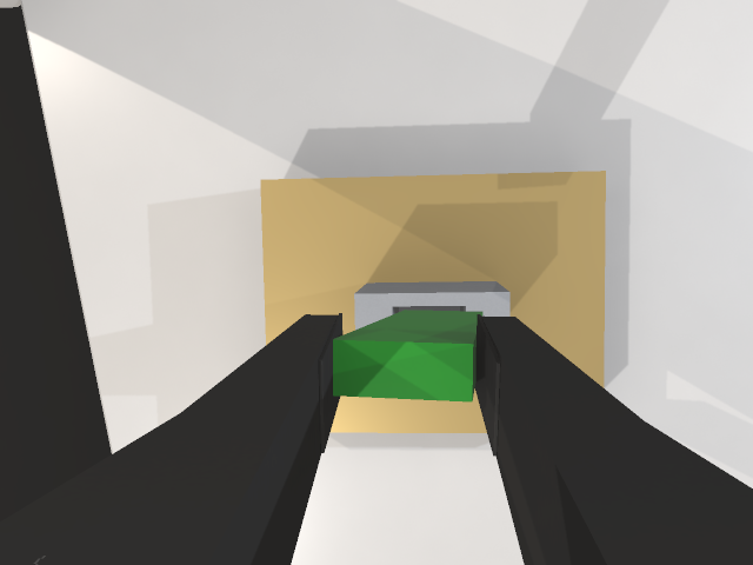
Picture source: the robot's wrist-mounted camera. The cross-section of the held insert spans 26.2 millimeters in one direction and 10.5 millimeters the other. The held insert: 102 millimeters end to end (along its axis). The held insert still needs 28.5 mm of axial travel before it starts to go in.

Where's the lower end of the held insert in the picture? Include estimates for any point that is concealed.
(443, 326)

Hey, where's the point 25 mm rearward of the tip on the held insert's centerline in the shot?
(436, 332)

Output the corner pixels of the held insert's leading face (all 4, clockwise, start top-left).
(404, 309), (482, 311), (482, 343), (404, 340)

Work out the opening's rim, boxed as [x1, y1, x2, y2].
[392, 305, 466, 338]

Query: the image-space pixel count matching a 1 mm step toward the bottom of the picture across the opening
2.6

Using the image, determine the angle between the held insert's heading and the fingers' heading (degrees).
13

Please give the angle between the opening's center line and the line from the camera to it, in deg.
8

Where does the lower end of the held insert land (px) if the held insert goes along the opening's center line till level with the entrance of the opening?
(441, 315)

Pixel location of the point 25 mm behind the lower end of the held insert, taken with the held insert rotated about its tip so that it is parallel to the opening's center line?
(444, 338)

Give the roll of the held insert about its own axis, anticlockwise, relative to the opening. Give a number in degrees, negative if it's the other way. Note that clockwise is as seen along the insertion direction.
-1

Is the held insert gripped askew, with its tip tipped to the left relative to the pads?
No

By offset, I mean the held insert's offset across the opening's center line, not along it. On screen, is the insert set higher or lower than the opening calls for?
higher

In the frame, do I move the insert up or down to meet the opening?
down

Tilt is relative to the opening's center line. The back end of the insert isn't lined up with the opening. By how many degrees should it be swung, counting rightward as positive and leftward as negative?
+6°

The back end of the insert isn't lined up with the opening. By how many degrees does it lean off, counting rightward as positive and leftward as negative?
-6°

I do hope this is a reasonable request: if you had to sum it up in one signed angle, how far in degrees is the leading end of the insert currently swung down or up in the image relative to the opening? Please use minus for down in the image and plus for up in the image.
-4°

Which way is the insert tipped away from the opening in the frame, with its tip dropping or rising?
dropping
